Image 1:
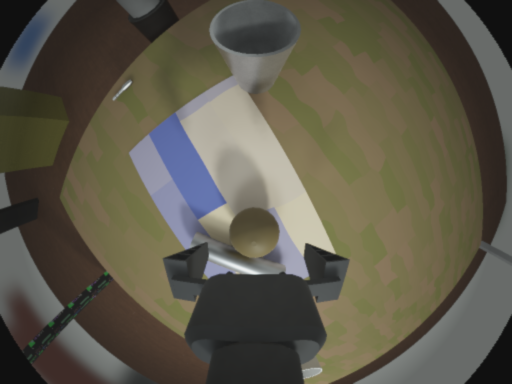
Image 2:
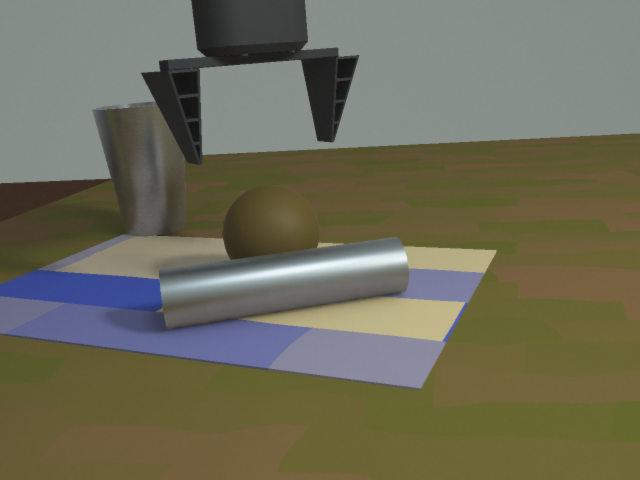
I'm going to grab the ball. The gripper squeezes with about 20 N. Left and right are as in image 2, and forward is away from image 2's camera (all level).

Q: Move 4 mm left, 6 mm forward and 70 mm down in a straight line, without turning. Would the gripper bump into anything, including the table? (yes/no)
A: no
